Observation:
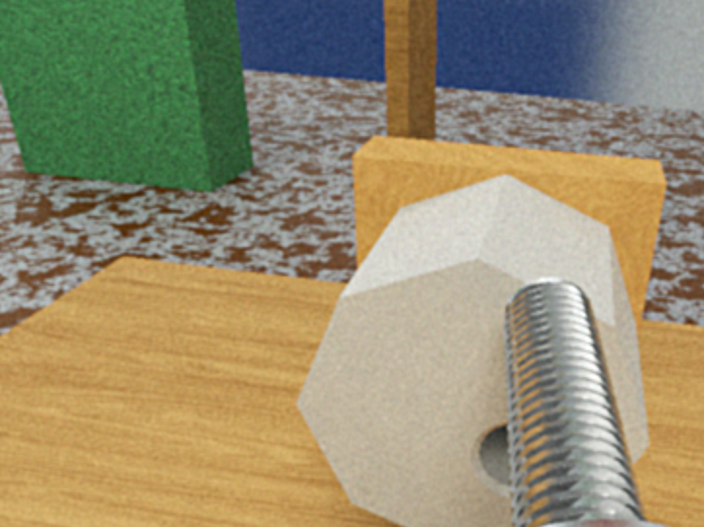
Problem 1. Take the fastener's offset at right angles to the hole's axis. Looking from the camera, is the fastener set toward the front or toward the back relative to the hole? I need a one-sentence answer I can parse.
It is set toward the front.
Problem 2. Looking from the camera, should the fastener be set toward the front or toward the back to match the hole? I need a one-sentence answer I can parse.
It should be set toward the back.
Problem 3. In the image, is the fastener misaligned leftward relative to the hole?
No
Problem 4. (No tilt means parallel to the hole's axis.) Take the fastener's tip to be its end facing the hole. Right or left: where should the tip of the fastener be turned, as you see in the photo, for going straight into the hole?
right
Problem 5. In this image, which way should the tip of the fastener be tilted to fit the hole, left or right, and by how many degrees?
Right, 7.4 degrees
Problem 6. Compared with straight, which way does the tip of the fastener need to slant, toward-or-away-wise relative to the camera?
Away from the camera
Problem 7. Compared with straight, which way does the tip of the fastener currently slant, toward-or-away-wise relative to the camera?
Toward the camera
